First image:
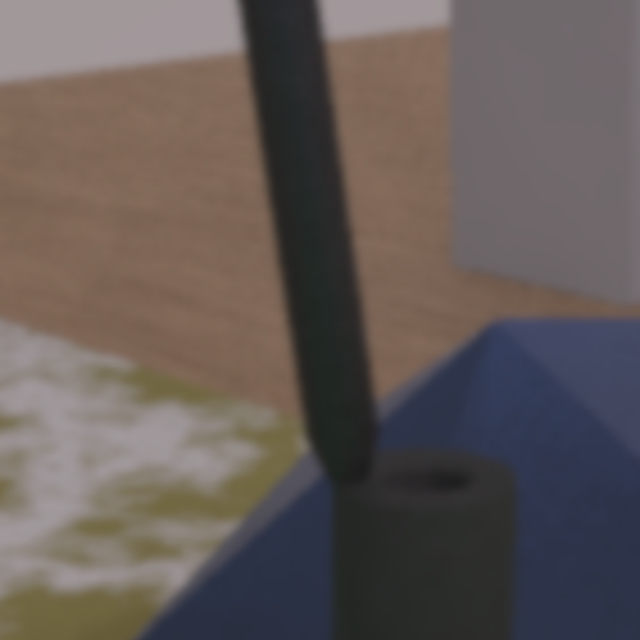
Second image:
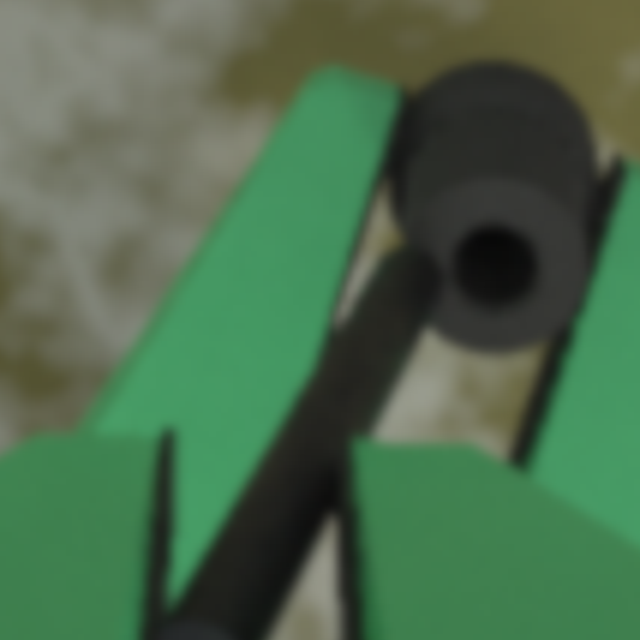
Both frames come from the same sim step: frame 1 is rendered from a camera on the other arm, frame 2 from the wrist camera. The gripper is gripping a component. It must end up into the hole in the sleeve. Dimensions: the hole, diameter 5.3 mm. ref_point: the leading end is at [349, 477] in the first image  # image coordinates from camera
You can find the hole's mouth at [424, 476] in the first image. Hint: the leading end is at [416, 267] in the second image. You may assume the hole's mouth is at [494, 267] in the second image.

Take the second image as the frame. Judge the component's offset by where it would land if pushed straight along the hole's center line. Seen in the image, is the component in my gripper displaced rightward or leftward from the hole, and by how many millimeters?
Leftward, 4.7 mm

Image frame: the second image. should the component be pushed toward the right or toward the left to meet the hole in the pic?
toward the right

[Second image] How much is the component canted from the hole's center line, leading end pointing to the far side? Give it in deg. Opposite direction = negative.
0

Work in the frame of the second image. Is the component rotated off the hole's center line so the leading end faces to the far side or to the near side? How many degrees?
0 degrees

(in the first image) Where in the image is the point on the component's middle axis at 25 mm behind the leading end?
[286, 57]

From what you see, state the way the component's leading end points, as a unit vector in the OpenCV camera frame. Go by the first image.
[0.13, 0.93, 0.34]

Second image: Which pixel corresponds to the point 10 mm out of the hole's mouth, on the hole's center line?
[494, 324]

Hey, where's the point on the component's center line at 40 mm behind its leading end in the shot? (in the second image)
[268, 537]

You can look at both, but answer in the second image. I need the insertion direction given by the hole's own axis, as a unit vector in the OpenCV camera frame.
[0.08, -0.23, 0.97]

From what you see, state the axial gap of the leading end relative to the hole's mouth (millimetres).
0.3 mm

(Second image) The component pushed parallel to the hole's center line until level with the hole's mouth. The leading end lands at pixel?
[416, 265]

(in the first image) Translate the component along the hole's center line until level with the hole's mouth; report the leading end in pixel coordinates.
[349, 482]
